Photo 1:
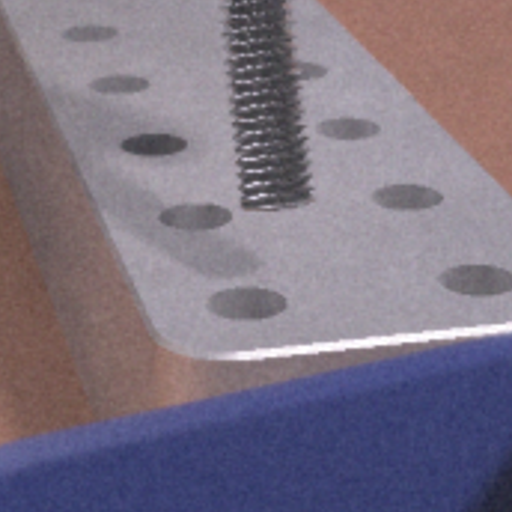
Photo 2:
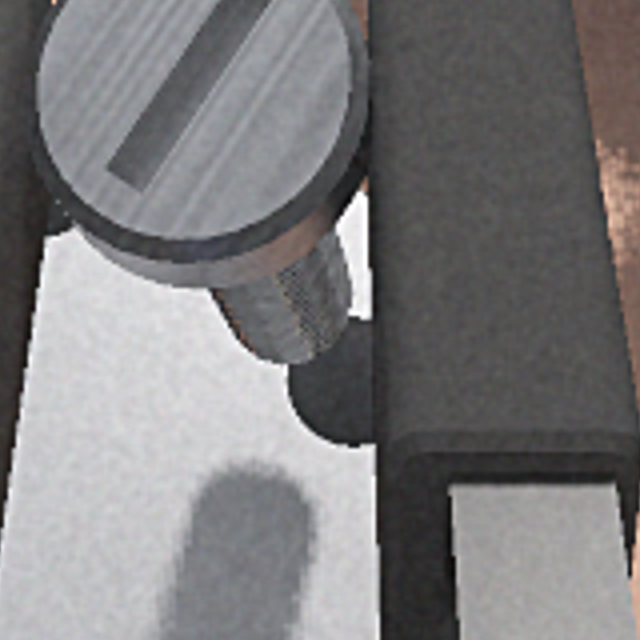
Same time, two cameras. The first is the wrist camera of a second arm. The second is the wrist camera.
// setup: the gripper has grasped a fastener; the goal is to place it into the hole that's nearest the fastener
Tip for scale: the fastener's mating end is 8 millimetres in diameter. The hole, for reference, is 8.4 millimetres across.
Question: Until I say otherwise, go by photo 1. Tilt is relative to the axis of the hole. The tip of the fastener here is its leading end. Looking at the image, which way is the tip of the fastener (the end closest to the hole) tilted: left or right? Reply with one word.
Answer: right
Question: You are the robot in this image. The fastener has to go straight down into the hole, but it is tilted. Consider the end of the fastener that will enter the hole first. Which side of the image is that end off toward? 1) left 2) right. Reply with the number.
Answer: 2
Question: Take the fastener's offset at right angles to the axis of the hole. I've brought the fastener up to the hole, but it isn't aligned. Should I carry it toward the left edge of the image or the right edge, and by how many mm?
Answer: The left edge, 3.2 mm
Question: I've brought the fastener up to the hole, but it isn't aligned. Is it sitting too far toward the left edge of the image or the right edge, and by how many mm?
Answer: The right edge, 3.2 mm
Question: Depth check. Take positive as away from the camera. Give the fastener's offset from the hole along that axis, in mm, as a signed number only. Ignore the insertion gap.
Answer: +2.5
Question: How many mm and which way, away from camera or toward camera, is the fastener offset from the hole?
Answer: 2.5 mm away from the camera.
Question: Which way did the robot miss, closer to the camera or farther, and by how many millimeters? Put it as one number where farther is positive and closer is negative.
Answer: +2.5 mm
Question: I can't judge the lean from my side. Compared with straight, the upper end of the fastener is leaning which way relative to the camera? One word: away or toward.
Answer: away
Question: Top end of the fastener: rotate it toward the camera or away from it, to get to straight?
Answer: Toward
